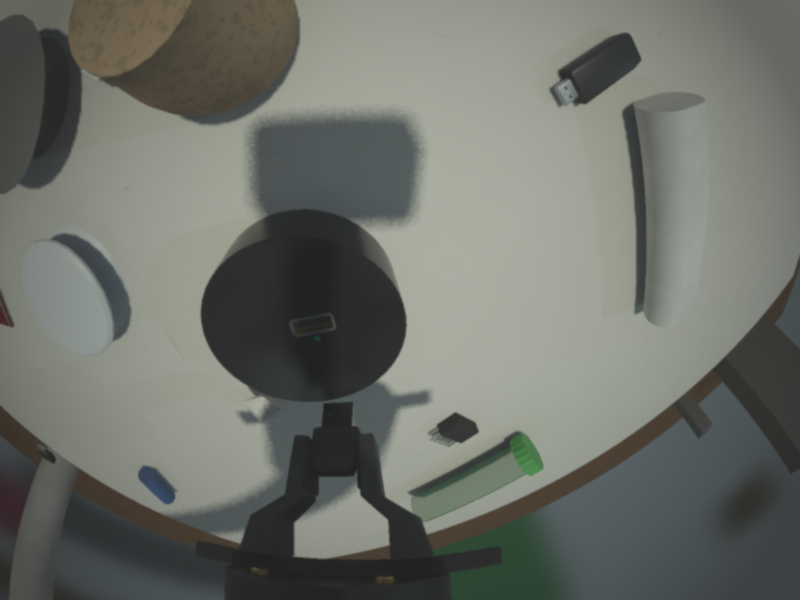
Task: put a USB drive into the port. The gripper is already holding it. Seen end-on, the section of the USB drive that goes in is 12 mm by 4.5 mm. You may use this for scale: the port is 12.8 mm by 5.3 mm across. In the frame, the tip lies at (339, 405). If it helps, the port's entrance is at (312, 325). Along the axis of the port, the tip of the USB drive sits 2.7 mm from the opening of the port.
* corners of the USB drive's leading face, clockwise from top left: (323, 402), (353, 401), (355, 407), (326, 409)
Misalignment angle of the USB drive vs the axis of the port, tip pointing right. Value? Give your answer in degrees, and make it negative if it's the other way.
6
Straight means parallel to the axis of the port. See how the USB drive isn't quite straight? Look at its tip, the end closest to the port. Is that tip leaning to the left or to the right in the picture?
Right
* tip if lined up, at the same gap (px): (312, 330)
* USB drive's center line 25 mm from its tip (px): (335, 463)
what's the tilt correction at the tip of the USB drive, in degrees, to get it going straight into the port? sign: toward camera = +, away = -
-4°
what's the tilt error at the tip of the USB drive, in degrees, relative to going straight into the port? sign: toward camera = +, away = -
+4°
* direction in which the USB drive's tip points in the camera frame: [-0.05, -0.60, 0.80]
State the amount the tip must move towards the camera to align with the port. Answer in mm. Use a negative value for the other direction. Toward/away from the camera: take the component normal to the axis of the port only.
37.3
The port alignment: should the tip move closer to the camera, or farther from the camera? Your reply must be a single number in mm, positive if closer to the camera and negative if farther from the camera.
37.3
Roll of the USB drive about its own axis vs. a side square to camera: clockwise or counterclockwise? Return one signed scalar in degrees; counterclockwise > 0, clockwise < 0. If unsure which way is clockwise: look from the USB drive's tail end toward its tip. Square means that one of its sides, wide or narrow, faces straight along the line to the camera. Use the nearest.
15
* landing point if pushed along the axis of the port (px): (339, 399)
